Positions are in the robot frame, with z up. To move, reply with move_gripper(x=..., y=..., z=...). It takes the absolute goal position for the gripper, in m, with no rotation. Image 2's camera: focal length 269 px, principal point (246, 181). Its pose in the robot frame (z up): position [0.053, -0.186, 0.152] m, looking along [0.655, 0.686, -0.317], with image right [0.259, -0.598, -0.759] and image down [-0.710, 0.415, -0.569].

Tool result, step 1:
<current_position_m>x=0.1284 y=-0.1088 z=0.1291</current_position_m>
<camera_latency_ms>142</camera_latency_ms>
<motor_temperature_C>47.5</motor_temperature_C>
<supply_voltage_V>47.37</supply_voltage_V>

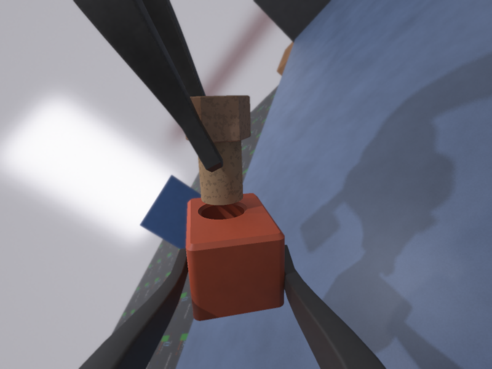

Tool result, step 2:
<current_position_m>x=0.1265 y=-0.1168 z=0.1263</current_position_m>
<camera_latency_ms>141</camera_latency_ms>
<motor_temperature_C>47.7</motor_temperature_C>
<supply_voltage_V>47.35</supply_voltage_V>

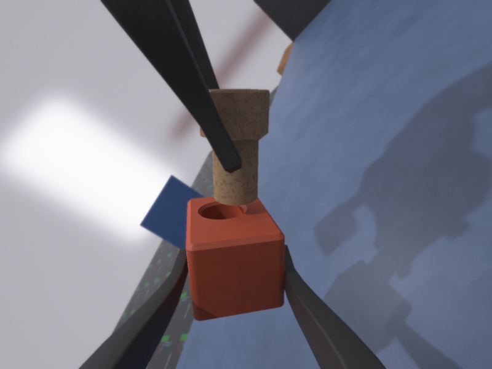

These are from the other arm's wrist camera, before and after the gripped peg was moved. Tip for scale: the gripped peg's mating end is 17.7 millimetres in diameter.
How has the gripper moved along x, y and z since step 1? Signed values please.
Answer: x=-0.0019 y=-0.0080 z=-0.0028
